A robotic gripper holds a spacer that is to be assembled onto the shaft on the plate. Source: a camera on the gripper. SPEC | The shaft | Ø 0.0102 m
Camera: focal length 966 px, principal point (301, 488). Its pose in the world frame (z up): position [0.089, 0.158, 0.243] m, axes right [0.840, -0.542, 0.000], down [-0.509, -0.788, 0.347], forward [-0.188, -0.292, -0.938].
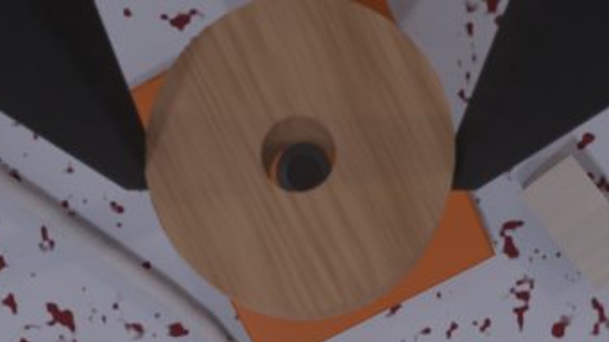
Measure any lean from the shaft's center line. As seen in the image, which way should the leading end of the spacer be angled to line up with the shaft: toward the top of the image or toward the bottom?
top
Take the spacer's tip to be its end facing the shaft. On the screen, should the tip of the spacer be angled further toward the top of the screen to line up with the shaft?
Yes
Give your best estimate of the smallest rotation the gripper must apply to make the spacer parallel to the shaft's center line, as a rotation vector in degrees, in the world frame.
[16, -5, 0]
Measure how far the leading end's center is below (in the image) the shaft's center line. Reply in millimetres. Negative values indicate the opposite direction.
-0.1
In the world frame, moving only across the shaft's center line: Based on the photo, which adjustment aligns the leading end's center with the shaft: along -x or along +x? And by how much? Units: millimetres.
0.0 mm
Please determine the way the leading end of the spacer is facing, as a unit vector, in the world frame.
[-0.09, -0.27, -0.96]
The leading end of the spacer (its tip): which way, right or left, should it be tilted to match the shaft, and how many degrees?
Left, 4°
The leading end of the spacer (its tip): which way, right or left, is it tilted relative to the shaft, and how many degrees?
Right, 4°
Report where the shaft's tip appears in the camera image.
(304, 172)
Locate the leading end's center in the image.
(304, 177)
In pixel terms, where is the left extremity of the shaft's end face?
(286, 172)
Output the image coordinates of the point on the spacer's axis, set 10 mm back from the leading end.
(300, 160)
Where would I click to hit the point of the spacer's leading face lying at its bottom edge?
(301, 320)
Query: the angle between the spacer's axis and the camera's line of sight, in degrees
14
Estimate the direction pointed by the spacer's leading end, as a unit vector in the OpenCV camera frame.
[0.07, -0.07, 0.99]
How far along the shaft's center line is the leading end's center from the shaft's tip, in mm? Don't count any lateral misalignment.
Can't tell exactly from nearly end-on: about 5 to 24 mm. A side view would help.
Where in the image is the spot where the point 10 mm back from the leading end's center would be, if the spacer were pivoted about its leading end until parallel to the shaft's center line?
(304, 180)
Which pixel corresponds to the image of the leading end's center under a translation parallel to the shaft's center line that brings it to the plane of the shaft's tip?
(304, 172)
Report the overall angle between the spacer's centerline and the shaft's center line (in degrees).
17
